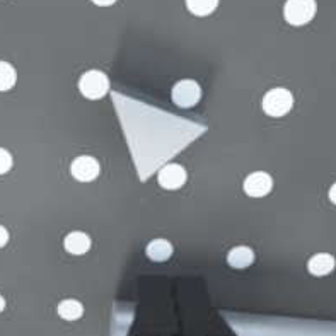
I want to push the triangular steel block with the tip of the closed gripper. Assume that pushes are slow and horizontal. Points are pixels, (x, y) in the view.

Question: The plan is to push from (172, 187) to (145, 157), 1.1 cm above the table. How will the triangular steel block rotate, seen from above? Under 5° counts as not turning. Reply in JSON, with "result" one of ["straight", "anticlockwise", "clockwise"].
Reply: {"result": "clockwise"}
